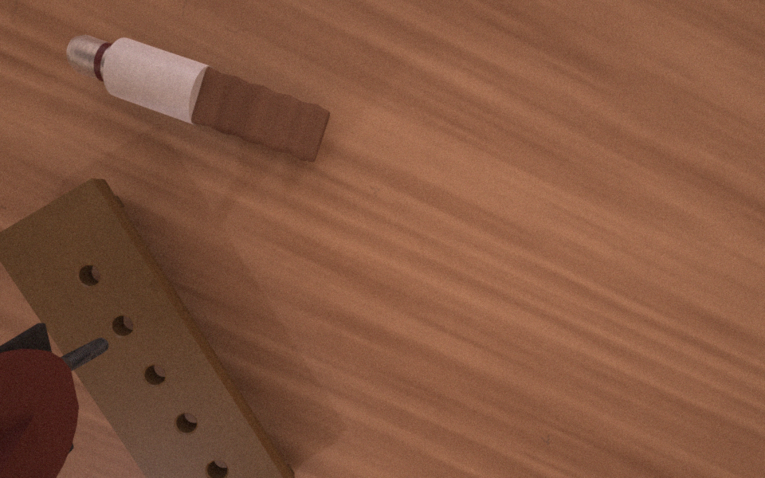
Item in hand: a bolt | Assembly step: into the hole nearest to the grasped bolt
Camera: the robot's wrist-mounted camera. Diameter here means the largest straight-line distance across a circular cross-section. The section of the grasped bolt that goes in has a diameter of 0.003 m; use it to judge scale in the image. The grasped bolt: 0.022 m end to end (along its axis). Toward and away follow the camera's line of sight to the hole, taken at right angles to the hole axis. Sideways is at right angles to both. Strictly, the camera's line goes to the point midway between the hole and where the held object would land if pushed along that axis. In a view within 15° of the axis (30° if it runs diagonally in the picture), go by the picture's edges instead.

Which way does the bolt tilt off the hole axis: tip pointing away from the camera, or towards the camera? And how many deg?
Away, 2 degrees
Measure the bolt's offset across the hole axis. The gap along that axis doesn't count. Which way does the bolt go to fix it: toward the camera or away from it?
Away from the camera, 0.8 mm.
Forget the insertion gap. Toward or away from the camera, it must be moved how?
Away from the camera
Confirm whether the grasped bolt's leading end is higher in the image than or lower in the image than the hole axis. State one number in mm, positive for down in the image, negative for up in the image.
1.3
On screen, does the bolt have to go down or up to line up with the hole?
Up
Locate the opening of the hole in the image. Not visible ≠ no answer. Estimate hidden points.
(121, 326)
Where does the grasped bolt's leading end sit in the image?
(101, 345)
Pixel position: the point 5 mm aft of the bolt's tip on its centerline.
(85, 353)
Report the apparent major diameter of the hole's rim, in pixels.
21 px
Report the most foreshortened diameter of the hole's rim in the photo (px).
20 px
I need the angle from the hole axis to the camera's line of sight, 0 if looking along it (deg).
31 degrees
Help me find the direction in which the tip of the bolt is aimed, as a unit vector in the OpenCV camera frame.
[-0.05, -0.07, 1.00]
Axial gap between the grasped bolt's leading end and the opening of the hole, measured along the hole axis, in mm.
10.1 mm
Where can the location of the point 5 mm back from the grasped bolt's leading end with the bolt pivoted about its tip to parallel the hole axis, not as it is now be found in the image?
(85, 354)
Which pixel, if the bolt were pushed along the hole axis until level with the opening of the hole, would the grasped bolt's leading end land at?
(128, 329)
